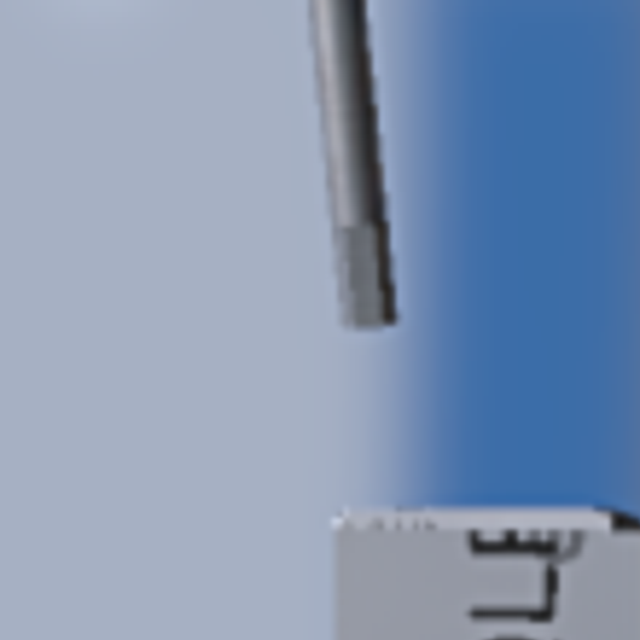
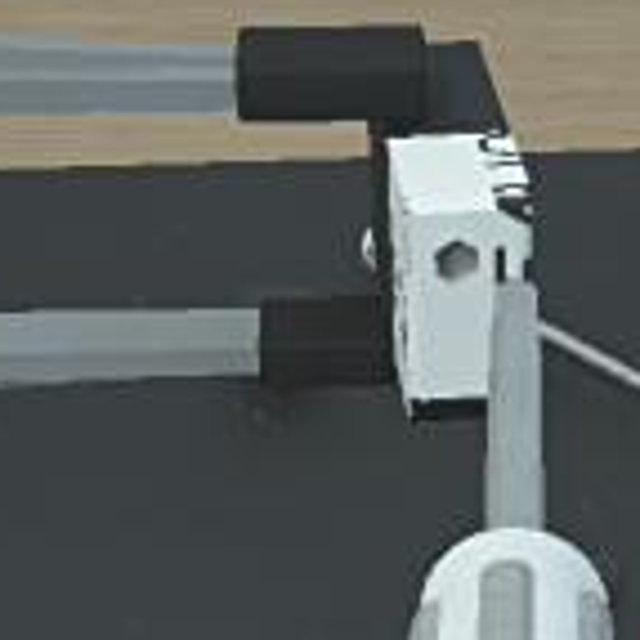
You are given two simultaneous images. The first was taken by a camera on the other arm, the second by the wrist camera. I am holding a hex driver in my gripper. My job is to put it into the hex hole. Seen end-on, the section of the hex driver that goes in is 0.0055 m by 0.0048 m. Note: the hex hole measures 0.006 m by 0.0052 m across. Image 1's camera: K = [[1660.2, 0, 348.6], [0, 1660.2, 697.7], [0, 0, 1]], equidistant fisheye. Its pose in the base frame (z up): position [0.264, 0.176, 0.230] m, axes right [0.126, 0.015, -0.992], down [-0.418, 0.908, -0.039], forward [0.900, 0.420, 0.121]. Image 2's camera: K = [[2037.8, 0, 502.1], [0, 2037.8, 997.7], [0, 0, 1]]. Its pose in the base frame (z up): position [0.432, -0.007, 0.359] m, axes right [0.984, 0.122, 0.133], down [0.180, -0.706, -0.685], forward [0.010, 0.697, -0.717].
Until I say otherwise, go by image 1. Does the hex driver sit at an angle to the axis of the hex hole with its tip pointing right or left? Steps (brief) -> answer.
Tip at (369, 326)
20 mm back along its center line: (349, 122)
If it were straight, that would be at (369, 124)
The difference has a component of 19.9 px left
At about 10.41 px/mm, that's 19.9 / 10.41 = 1.9 mm
Its rear end leans asin(1.9 / 20) = 5° that way, so its tip points right
So: right
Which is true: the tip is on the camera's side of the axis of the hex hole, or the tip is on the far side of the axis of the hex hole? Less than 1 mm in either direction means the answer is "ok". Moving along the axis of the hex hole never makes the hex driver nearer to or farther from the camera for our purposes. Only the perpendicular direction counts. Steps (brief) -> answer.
Image 1: tip at (369, 326), hex hole at (414, 511)
Image 2: tip at (515, 298), hex hole at (456, 262)
Let g be the gap along the axis, d the offset away from image 1's camera, and s the offset to the right in image 1
s ≈ -4.3 mm
In image 1 it looks 18.0 mm out along the axis: 1.0 g + 0.05 d = 18.0
In image 2 it looks 5.3 mm across the axis (right is positive): 0.96 d - 0.27 s = 5.3
Solving: g = 17.8 mm, d = 4.3 mm
So: far side
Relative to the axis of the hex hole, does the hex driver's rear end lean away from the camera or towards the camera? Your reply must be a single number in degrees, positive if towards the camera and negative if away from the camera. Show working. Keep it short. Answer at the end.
If it were straight, the hex driver would be seen about 93° from end-on
It's seen about 85° from end-on
Its rear end leans 93 - 85 = 8° towards the camera, so its tip points away from the camera
So: +8
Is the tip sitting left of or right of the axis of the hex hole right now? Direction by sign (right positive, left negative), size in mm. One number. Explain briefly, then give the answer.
Tip at (369, 326), hex hole at (414, 511)
Gap along the axis ≈ 17.8 mm
Pushed straight in, it lands at (369, 509)
Its miss has a component of 44.6 px left
Scale that way ≈ 10.43 px/mm
Offset = 44.6 / 10.43 = 4.3 mm
So: -4.3
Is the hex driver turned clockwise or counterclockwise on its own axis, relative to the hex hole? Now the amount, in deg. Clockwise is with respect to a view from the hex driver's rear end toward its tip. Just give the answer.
clockwise, 3°
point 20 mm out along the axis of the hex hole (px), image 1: (414, 300)
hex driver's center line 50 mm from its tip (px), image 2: (514, 504)
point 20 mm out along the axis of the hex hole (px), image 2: (479, 344)
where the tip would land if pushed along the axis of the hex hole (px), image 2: (492, 227)
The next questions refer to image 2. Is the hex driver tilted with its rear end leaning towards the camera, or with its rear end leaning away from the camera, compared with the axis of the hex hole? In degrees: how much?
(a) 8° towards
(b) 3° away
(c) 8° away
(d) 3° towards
a
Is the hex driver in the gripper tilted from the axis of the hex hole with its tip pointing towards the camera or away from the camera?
away
